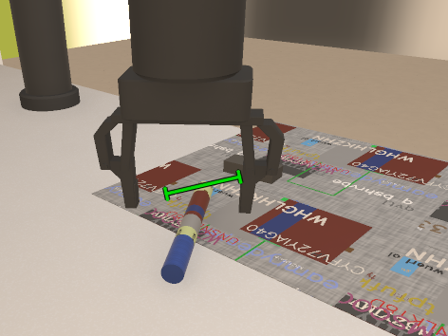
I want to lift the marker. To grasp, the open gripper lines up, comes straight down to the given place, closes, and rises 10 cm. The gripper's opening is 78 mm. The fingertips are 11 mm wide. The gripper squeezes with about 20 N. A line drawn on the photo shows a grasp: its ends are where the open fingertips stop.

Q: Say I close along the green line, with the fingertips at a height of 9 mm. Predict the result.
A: A finger catches its edge, and pushes it aside.
